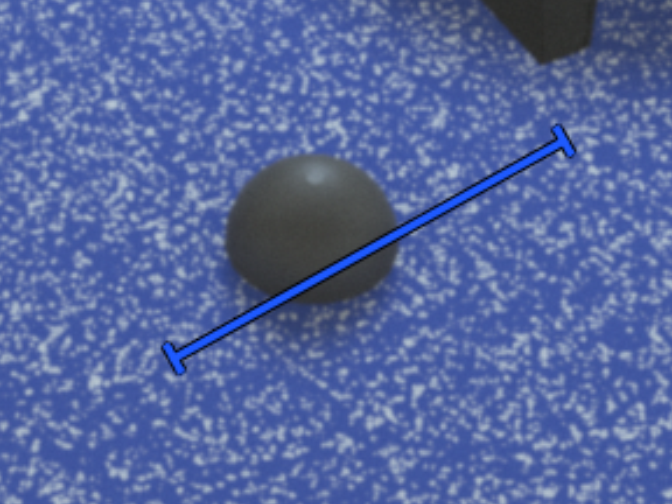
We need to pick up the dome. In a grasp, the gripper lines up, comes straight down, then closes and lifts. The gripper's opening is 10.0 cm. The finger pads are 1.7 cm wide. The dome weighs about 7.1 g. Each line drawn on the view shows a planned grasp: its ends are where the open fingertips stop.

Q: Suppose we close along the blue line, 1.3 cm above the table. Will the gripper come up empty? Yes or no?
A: Yes
